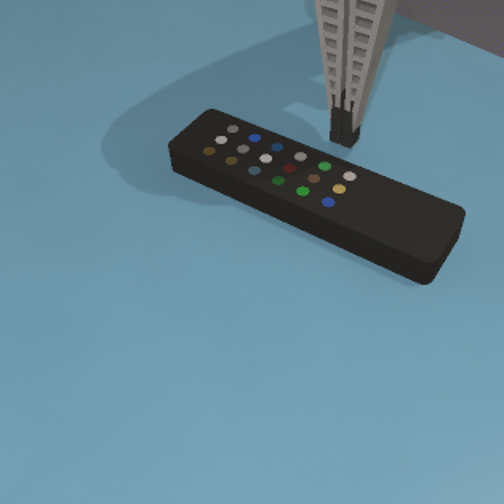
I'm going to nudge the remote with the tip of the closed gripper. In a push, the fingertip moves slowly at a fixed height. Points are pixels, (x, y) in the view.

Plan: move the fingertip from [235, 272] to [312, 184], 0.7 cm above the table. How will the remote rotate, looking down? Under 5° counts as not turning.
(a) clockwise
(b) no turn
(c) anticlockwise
b
